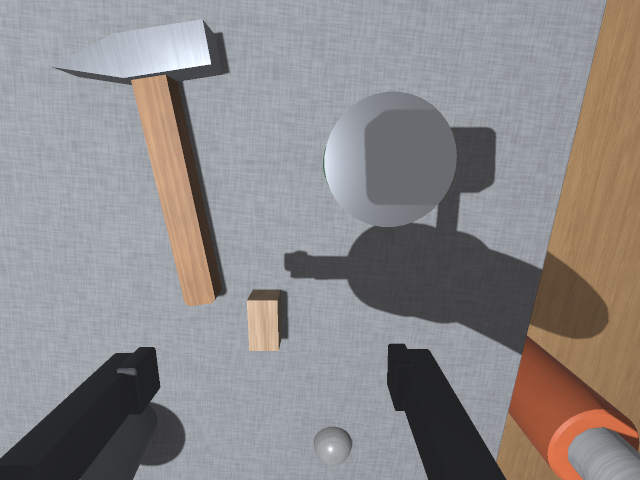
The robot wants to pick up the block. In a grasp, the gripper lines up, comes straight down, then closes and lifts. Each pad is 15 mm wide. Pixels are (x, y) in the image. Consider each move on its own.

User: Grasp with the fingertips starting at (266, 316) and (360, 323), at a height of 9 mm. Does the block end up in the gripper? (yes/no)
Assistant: no

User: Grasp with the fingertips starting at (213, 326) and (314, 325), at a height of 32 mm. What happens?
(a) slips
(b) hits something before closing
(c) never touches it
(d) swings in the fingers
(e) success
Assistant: c

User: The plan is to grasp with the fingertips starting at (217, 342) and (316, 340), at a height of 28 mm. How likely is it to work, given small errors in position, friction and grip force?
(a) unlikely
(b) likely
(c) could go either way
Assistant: c
